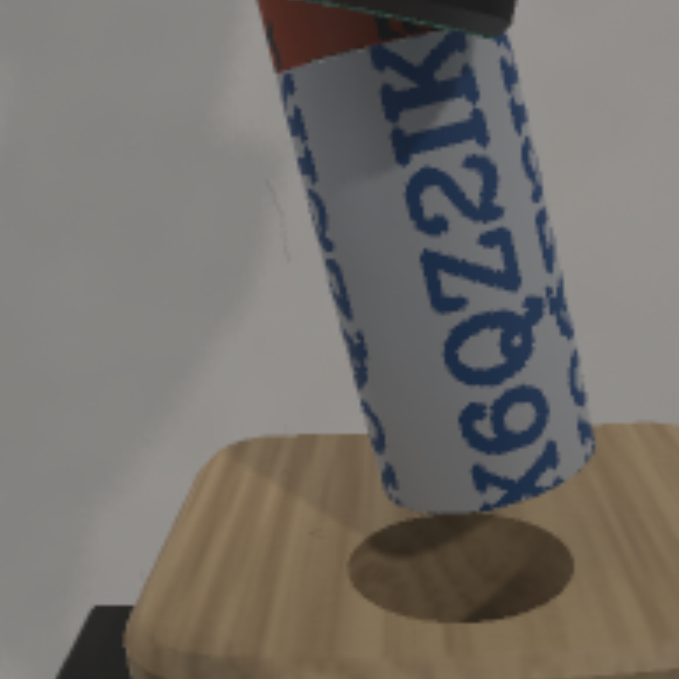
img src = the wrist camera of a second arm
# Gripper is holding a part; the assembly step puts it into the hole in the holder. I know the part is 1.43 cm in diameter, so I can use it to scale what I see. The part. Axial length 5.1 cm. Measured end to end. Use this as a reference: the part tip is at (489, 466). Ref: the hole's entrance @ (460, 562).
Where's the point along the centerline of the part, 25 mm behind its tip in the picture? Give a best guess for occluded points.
(401, 91)
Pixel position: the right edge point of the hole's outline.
(573, 561)
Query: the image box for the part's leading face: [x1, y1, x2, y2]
[386, 422, 595, 519]
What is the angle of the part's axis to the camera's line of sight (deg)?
66.6 degrees
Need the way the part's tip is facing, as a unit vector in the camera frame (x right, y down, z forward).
[0.23, 0.95, 0.21]
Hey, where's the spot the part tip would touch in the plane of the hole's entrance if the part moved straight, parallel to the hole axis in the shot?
(489, 536)
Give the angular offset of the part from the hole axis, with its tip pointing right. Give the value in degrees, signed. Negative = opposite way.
11.9
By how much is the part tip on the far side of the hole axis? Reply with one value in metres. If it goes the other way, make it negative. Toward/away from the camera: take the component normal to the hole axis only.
0.0037
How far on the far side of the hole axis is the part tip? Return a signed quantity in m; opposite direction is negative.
0.0037
